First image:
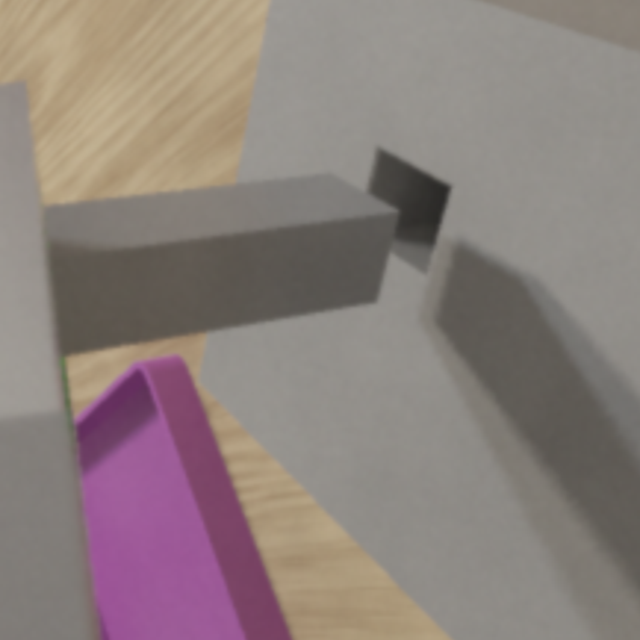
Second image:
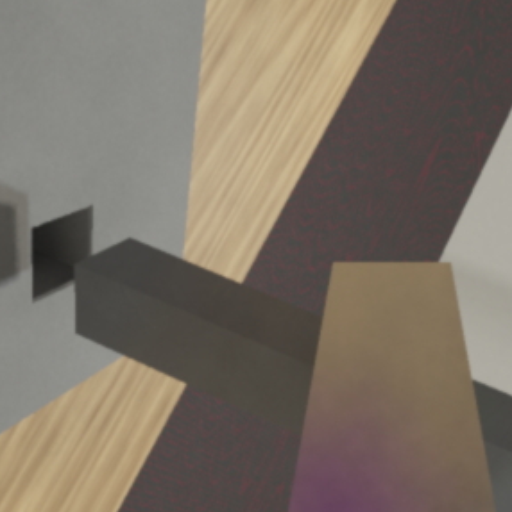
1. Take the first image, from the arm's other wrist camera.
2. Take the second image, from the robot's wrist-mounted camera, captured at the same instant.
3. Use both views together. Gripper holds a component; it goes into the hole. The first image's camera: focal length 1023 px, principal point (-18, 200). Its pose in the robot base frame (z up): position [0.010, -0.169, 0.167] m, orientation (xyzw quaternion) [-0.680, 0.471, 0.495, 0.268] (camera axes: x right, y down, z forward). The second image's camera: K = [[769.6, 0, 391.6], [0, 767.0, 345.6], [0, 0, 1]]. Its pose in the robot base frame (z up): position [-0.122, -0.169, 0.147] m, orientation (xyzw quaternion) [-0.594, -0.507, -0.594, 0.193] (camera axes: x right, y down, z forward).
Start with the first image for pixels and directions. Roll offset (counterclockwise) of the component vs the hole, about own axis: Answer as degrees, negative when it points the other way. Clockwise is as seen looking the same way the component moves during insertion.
1
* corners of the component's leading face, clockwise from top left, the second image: (74, 263), (129, 237), (127, 302), (75, 333)
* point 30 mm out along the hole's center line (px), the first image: (232, 234)
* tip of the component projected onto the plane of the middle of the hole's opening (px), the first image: (422, 226)
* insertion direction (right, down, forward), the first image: [0.92, -0.10, 0.37]
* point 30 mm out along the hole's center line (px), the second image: (201, 311)
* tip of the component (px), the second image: (102, 284)
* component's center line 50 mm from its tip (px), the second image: (356, 394)

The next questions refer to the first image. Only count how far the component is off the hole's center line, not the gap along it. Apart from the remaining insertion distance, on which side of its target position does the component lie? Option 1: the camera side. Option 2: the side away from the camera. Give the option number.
1

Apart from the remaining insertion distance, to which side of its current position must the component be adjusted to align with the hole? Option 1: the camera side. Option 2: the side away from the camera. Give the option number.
2
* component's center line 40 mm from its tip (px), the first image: (102, 272)
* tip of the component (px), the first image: (353, 236)
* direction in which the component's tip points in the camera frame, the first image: [0.92, -0.10, 0.37]
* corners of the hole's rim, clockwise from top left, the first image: (378, 149), (449, 187), (424, 276), (357, 233)
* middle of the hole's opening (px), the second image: (63, 252)
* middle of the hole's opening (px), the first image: (401, 211)
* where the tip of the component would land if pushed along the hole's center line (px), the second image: (45, 259)

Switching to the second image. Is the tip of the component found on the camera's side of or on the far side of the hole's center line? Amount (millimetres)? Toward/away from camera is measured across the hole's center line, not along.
camera's side, 3.8 mm

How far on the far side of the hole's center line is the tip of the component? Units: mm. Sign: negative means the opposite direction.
-3.8

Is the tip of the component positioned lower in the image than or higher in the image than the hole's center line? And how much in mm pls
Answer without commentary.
lower, 2.4 mm

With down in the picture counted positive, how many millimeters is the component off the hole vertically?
2.4 mm
